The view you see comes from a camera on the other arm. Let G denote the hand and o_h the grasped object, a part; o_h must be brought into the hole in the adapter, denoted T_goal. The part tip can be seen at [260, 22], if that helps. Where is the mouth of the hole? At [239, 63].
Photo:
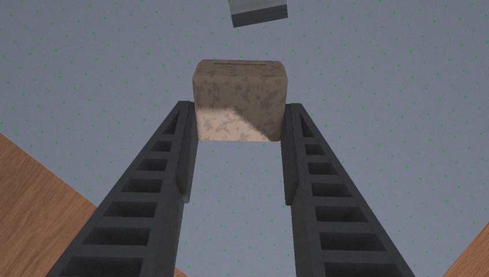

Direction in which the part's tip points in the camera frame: [0.18, 0.80, 0.57]
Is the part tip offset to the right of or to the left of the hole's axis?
Right
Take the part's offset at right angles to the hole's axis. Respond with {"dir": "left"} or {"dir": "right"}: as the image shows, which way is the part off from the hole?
{"dir": "right"}
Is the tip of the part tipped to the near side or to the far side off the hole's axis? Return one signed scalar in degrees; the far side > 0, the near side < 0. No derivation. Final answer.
1.0
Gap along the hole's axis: 13.6 mm
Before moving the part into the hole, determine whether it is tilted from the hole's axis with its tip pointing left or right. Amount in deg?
11.2 deg right
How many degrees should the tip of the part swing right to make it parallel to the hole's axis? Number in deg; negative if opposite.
-11.2
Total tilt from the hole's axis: 11.2 deg
